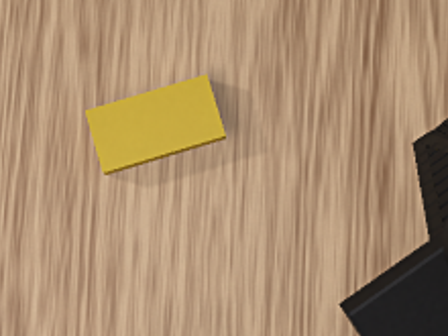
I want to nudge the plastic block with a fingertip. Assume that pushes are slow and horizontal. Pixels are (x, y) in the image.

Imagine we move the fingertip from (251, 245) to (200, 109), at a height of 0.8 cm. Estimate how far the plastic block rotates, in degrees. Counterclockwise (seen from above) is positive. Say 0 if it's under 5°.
25
